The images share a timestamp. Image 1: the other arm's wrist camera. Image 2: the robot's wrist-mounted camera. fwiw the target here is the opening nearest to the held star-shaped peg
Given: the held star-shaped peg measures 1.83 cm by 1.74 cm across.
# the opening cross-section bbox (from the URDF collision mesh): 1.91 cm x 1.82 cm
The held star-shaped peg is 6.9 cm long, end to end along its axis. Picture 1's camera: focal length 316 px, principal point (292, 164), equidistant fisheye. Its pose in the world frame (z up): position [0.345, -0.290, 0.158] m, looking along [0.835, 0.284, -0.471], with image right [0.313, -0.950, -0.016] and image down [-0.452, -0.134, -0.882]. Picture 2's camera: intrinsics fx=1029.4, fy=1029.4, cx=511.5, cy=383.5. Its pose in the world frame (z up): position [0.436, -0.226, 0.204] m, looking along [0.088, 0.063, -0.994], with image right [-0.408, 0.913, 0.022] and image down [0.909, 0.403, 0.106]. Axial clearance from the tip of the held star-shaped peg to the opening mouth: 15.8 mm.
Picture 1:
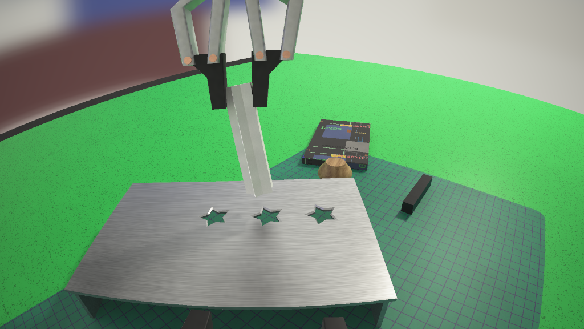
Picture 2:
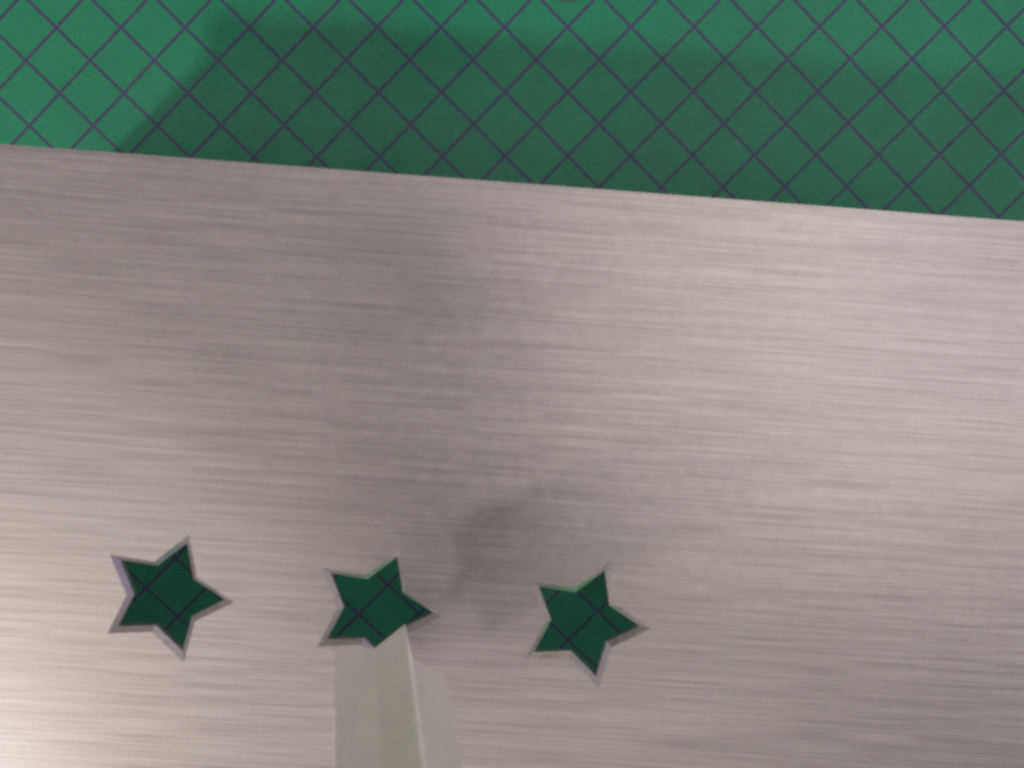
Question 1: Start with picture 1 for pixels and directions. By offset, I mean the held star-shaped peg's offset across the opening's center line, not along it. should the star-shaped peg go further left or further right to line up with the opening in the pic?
further right

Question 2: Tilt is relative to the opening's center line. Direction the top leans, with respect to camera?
Away from the camera.

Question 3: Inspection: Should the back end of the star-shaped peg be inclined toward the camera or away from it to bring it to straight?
The back end should be inclined 12° toward the camera.

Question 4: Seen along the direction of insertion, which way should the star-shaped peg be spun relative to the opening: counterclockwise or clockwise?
It should be spun clockwise.

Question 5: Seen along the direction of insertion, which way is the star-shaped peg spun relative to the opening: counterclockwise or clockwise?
It's spun counterclockwise.

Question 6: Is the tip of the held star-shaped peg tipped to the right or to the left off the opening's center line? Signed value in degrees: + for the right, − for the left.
+8

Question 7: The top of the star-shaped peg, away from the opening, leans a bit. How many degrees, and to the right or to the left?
8° to the left

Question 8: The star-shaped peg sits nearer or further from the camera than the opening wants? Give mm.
Further, 5.4 mm.

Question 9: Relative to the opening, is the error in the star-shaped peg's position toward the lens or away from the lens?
Away from the lens
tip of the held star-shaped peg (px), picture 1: (261, 191)
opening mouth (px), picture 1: (267, 215)
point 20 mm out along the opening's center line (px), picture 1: (265, 190)
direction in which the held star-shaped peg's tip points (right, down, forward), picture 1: [0.18, 0.94, 0.29]
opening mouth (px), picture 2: (375, 610)
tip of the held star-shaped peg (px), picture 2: (384, 676)
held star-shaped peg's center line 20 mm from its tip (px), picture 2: (390, 757)
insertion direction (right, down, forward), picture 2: [-0.02, -0.11, 0.99]
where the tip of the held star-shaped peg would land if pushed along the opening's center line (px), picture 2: (393, 640)
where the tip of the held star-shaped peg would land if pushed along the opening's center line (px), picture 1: (262, 211)

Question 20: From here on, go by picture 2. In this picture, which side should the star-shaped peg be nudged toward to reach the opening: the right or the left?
It should be nudged toward the left.
